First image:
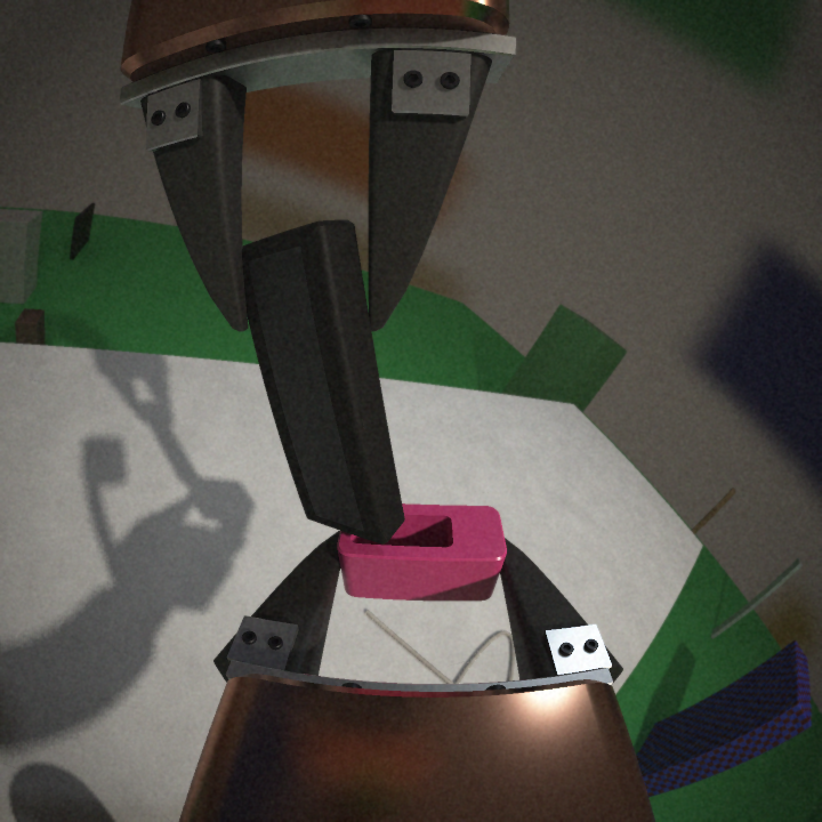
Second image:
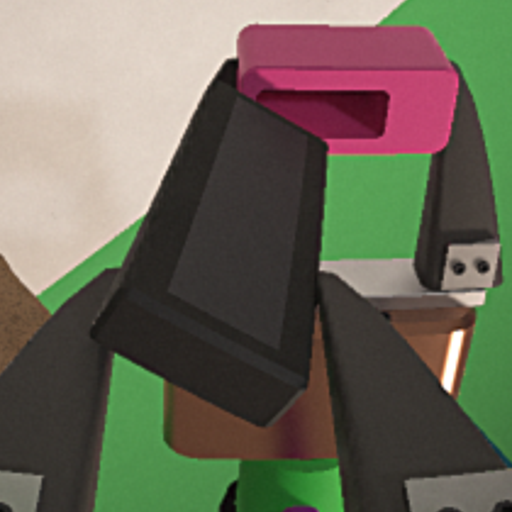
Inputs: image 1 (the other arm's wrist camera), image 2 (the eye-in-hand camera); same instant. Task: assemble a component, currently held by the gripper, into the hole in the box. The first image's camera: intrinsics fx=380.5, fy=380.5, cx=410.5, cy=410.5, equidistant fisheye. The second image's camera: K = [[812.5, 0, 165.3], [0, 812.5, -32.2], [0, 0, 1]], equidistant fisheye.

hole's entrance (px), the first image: (402,529)
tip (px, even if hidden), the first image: (354,521)
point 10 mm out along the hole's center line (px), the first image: (402,510)
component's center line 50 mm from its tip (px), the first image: (320,390)
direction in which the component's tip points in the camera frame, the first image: [0.13, 0.91, 0.40]
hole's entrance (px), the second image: (322,114)
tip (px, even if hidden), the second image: (260,130)
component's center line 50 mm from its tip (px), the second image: (235,226)
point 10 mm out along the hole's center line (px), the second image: (326,133)
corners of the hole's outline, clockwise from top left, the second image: (256,89), (391,90), (384,139), (253,138)
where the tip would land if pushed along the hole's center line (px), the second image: (259,120)
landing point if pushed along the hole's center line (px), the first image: (355,531)
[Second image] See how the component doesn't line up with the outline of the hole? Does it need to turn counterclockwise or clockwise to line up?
counterclockwise
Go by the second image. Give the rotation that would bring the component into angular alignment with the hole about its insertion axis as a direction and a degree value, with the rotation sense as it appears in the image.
anticlockwise 26.9 deg
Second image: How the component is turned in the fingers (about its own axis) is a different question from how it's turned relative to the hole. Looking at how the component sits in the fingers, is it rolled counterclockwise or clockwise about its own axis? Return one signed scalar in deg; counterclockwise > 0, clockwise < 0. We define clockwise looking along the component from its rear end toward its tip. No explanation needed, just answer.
-27.5
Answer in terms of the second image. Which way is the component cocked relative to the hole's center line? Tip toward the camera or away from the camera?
away
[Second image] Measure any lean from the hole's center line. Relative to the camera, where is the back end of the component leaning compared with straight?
Toward the camera
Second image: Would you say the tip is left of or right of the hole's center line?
left
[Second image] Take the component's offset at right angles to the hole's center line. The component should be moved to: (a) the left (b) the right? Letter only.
b
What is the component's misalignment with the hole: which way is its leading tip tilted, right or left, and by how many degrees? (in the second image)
Right, 7.8 degrees
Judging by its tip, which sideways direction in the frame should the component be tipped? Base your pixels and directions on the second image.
Left
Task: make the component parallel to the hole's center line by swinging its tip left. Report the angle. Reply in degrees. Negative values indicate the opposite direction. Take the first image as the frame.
8.7
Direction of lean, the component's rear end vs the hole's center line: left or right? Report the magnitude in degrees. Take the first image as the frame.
left, 8.7°
